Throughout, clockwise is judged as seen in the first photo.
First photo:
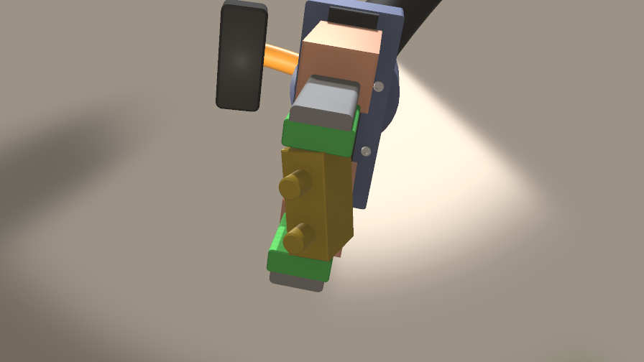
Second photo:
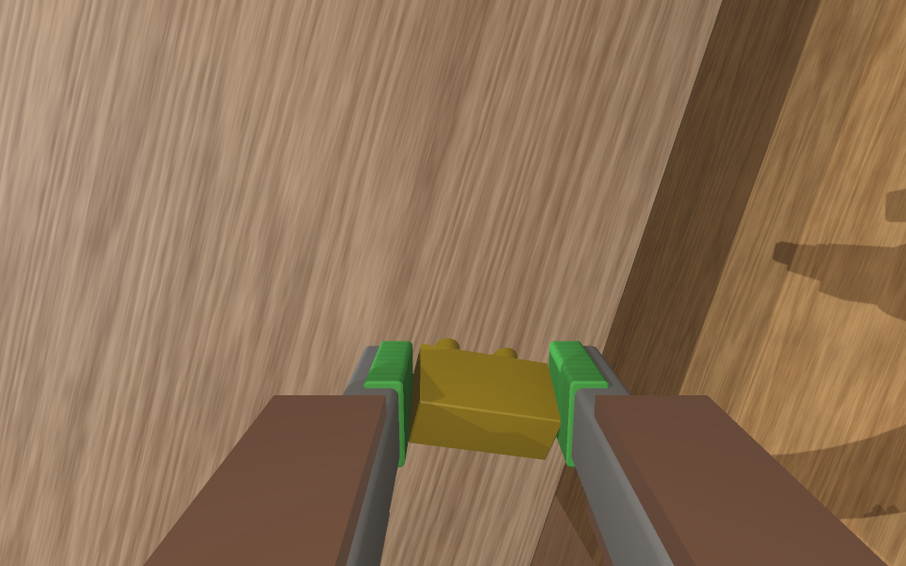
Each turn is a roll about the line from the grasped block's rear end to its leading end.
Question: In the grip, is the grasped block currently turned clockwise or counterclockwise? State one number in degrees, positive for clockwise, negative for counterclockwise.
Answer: -13
